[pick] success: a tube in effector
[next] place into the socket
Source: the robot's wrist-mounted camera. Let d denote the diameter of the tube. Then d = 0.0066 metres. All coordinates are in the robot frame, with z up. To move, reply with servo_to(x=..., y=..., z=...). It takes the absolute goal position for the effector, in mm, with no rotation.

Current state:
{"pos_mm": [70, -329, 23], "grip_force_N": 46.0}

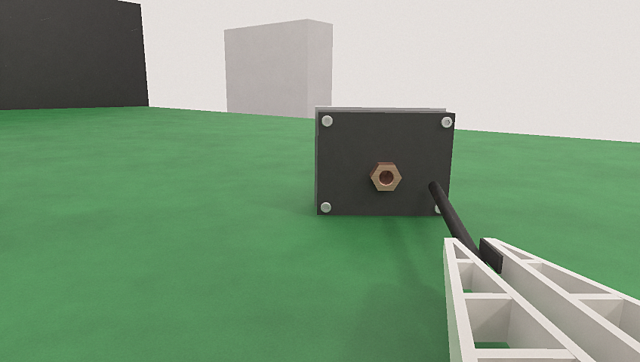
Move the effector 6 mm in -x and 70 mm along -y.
servo_to(x=64, y=-399, z=23)
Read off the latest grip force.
46.0 N
